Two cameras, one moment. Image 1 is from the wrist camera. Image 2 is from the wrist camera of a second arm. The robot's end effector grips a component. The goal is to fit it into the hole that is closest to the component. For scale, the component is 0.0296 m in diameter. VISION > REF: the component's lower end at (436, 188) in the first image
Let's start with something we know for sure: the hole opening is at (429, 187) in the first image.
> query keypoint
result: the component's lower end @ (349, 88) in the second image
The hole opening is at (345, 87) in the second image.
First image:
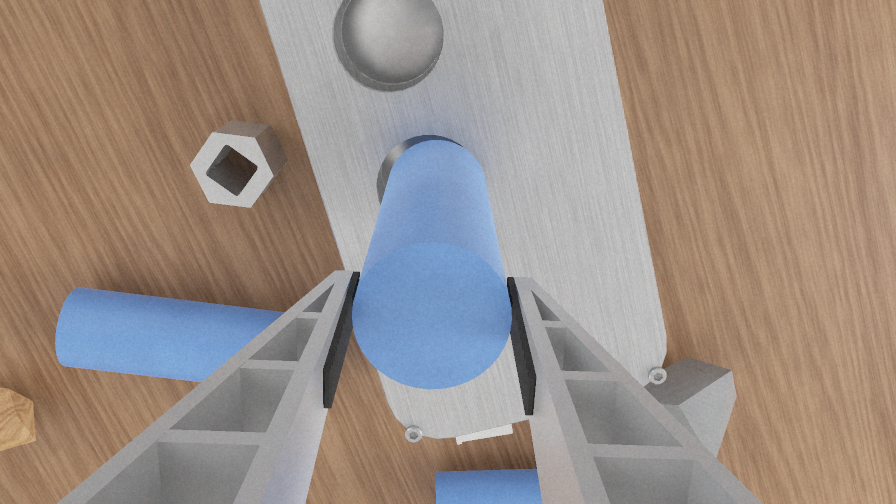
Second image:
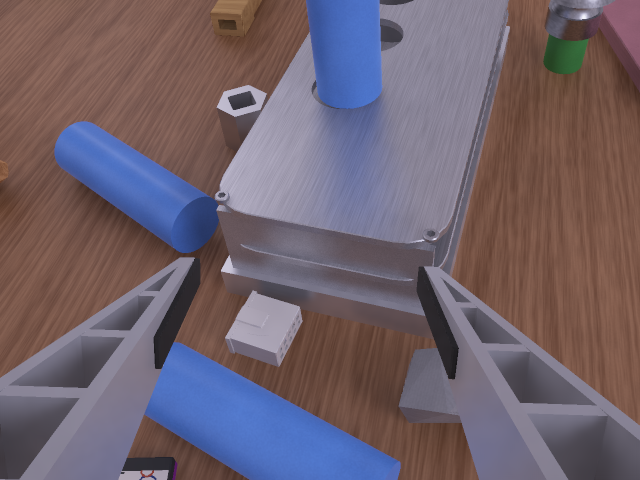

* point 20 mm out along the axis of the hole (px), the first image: (429, 204)
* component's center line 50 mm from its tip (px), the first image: (434, 241)
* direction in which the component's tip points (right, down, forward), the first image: [0.00, -0.32, 0.95]
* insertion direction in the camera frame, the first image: [-0.02, -0.30, 0.95]
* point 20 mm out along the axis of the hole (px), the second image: (343, 49)
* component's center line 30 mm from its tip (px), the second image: (344, 29)
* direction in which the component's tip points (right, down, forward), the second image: [0.10, 0.65, 0.75]
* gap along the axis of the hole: 0.5 mm
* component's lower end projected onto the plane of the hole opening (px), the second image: (349, 89)
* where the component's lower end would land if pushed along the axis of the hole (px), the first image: (436, 188)
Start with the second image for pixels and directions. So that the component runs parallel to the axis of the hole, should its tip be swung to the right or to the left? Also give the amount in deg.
left, 1°
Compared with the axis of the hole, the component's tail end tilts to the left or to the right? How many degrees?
left, 1°
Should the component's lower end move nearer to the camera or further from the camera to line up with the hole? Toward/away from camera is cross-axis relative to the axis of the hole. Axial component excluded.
further
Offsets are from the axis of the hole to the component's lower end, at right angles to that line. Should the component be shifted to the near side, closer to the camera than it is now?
No
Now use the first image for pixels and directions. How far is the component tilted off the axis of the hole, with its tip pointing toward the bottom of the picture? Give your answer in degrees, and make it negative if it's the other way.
-1
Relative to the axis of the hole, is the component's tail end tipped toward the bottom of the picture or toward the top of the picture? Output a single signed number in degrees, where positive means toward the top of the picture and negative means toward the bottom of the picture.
-1
